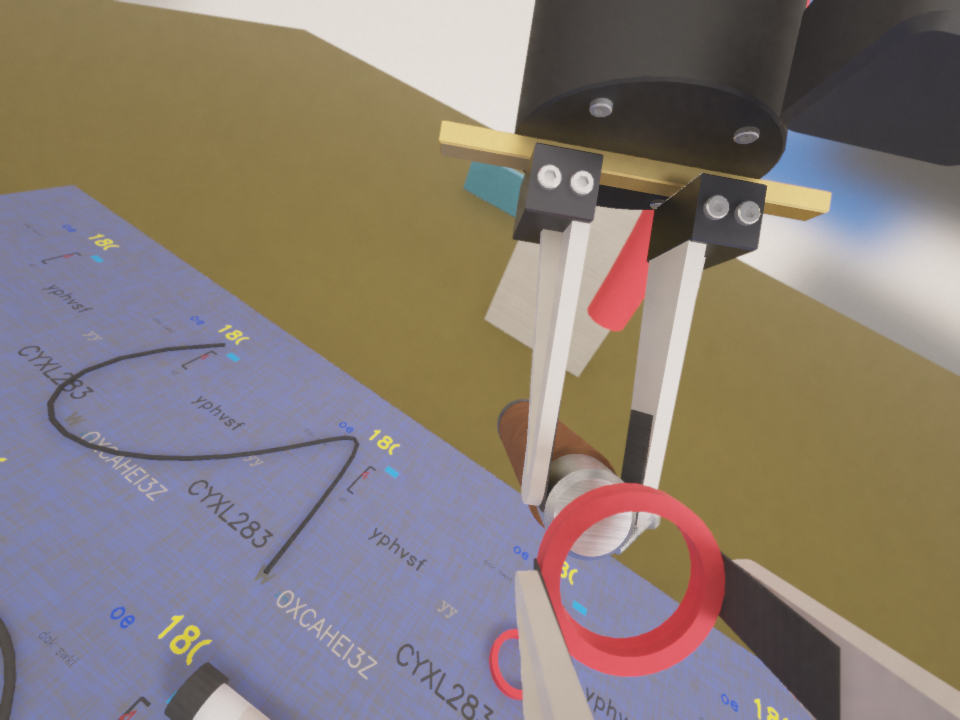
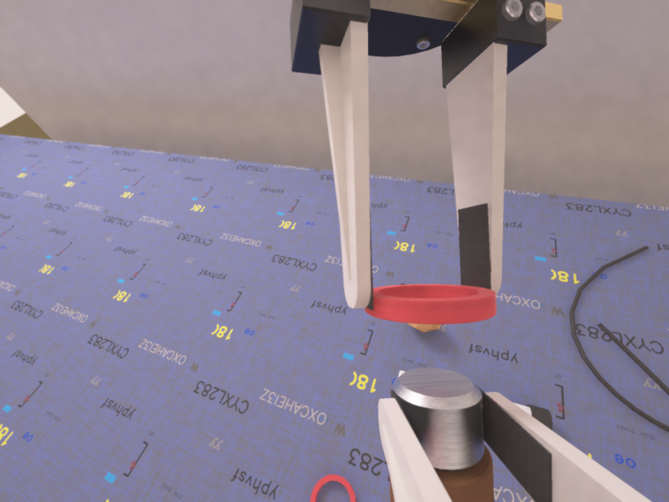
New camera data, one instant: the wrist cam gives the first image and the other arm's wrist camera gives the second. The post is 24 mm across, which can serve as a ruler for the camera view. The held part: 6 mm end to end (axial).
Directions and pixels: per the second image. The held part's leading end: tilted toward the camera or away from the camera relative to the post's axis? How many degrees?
0°
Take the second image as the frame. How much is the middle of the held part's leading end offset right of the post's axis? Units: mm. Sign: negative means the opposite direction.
-1.6
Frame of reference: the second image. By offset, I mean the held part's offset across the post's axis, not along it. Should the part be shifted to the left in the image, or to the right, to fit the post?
It should be shifted to the right.
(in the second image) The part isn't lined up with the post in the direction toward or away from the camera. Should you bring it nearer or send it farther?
Nearer
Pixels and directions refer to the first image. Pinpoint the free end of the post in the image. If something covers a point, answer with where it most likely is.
(592, 517)
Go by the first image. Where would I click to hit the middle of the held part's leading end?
(622, 569)
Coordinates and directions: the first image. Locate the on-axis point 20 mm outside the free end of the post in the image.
(622, 556)
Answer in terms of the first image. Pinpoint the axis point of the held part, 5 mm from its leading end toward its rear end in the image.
(632, 583)
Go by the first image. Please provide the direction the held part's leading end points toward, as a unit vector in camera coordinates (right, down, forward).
[-0.05, -0.03, 1.00]
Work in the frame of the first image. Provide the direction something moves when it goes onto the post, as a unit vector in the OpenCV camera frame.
[-0.05, -0.03, 1.00]
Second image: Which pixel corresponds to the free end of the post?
(435, 380)
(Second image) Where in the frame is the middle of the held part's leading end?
(426, 309)
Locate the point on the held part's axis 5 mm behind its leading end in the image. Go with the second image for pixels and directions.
(425, 292)
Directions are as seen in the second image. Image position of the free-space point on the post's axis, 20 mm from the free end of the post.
(432, 310)
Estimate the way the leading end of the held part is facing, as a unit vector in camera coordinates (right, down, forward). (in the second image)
[0.03, 1.00, -0.01]
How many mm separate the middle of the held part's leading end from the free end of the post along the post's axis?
19.8 mm
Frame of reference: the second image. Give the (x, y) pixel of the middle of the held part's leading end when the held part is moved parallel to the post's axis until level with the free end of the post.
(429, 377)
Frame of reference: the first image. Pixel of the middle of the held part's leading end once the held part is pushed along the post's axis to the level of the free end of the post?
(593, 528)
